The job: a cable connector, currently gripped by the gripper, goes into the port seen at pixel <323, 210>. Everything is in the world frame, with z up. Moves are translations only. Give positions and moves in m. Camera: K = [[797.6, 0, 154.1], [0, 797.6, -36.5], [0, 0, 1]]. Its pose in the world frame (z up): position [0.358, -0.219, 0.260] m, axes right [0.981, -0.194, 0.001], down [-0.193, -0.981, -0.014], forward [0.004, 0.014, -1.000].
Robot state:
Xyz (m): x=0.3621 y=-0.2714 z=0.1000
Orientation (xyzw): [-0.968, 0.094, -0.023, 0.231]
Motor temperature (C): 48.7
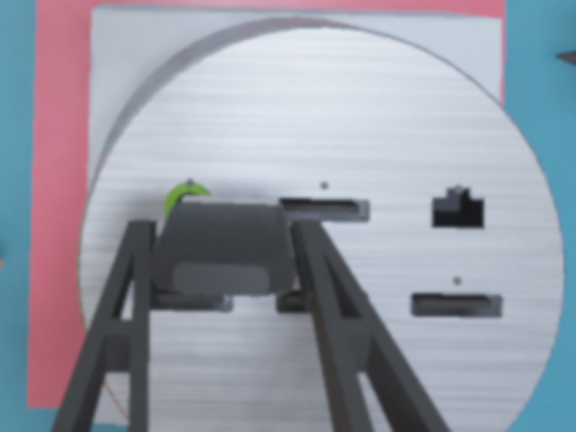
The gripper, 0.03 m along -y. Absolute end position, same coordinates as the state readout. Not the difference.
x=0.3621 y=-0.3014 z=0.1000
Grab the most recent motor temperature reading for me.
48.7 C
